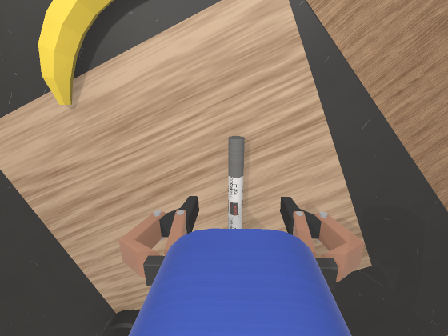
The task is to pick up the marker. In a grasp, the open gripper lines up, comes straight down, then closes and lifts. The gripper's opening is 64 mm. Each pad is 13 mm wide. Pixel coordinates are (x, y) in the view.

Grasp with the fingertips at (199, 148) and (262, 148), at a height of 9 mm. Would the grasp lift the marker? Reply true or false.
true
